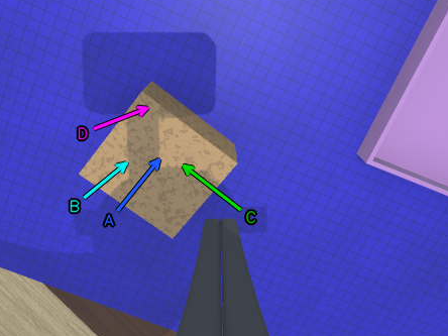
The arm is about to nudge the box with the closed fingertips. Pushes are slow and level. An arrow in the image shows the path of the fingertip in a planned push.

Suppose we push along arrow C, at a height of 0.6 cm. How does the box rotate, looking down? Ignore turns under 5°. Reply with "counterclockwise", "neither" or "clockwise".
neither
